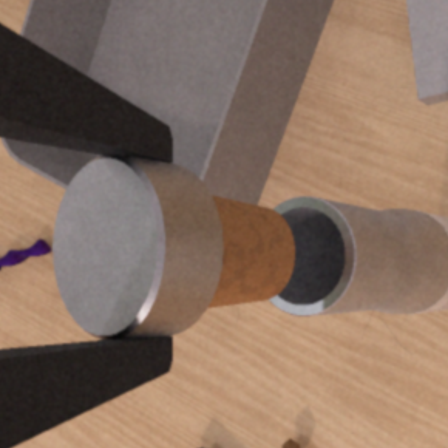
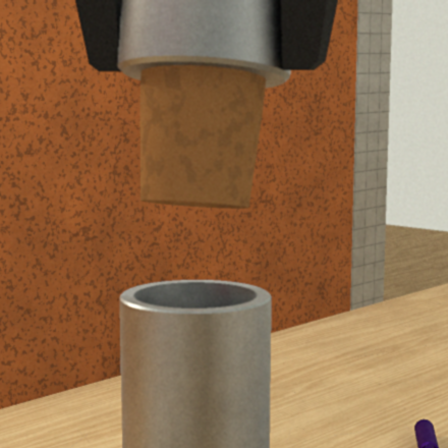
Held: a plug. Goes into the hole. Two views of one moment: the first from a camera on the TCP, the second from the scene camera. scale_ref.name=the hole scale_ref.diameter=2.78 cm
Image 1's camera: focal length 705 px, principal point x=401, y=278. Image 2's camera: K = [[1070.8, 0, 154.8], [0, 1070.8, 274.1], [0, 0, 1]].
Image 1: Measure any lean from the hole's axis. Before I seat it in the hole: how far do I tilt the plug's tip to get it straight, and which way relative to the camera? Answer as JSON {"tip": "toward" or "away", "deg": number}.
{"tip": "away", "deg": 10.9}
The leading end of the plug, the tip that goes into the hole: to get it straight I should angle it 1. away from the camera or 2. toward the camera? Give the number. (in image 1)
1
